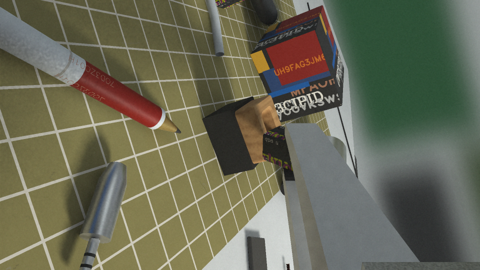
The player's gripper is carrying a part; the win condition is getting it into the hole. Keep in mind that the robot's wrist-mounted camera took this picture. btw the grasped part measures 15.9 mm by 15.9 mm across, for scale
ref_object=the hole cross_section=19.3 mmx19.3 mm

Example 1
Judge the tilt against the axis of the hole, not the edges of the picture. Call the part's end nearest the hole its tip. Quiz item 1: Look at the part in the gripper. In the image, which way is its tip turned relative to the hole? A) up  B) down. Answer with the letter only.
A

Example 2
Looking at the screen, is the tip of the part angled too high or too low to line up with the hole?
Too high

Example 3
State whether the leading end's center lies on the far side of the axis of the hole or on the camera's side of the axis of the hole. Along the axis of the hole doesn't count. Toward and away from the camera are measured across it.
Camera's side

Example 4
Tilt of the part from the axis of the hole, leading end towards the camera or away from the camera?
Away

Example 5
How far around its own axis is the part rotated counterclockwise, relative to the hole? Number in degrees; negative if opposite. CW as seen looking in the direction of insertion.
0

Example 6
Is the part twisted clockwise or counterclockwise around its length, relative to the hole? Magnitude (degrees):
0°

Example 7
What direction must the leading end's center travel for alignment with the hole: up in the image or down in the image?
Up

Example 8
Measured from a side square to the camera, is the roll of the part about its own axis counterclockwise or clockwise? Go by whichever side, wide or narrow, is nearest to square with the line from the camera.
Counterclockwise

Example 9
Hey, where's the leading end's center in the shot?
(270, 142)

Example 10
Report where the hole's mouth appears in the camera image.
(271, 125)

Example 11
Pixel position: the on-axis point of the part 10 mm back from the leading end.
(286, 147)

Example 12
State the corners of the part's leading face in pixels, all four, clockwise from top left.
(262, 134), (279, 126), (278, 149), (262, 158)

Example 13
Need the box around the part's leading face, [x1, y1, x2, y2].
[262, 126, 279, 158]

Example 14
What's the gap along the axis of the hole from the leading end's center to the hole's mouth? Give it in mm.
6.0 mm

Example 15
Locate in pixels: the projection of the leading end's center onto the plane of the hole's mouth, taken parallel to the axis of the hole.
(260, 144)
